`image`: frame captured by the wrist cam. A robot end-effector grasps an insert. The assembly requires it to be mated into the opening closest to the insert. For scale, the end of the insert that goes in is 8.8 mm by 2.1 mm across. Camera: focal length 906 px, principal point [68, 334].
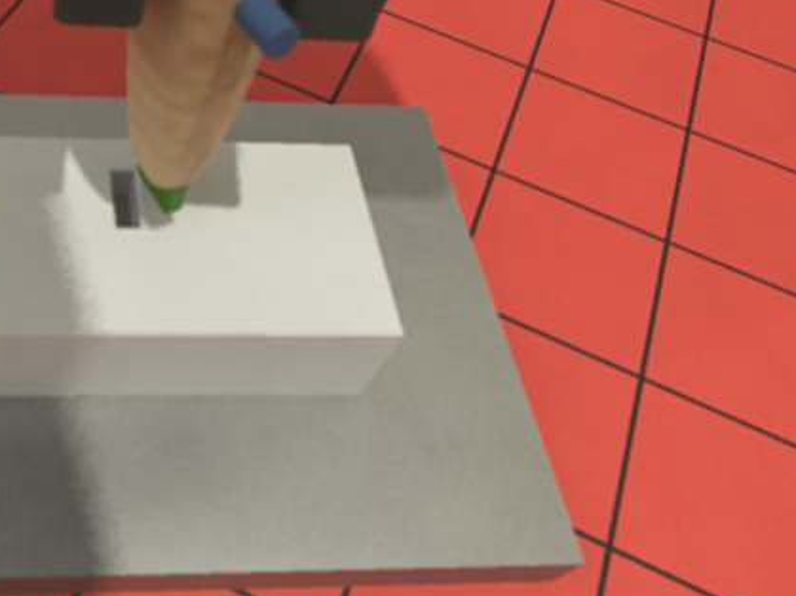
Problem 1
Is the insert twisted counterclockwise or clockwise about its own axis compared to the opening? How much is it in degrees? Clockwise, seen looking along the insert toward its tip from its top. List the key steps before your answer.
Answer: Across its tip, its midline runs from [151, 194] to [163, 191]
Matched to the opening, that would run from [150, 192] to [164, 192]
So it's rolled about 21° counterclockwise
Answer: Counterclockwise, 21°

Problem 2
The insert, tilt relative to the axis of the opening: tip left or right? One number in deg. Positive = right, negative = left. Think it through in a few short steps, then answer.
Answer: Tip at [157, 192]
20 mm back along its center line: [185, 71]
If it were straight, that would be at [187, 77]
The difference has a component of 2.9 px left
At about 8.77 px/mm, that's 2.9 / 8.77 = 0.3 mm
Its top leans asin(0.3 / 20) = 1° that way, so its tip points right
Answer: 1

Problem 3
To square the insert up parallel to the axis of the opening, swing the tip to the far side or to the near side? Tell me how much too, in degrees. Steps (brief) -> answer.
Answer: Tip at [157, 192]
20 mm back along its center line: [185, 71]
If it were straight, that would be at [187, 77]
The difference has a component of 6.0 px to the far side
At about 6.0 px/mm, that's 6.0 / 6.0 = 1.0 mm
Its top leans asin(1.0 / 20) = 3° that way, so its tip points to the near side
Answer: Far side, 3°

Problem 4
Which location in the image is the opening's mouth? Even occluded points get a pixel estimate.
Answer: [125, 197]

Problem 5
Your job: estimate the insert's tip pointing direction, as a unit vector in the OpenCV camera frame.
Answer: [-0.08, 0.57, 0.82]

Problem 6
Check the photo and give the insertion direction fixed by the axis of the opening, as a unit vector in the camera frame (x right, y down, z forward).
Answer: [-0.09, 0.52, 0.85]

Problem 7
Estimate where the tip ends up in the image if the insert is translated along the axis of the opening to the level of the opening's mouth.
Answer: [155, 200]
